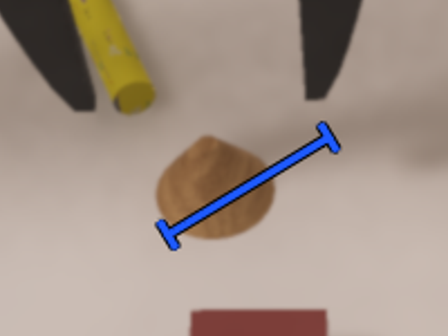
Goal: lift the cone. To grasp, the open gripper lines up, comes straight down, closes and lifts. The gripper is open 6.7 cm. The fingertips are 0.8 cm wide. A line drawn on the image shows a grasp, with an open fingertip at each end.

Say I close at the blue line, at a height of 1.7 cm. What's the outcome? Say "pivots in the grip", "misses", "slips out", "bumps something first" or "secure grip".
misses
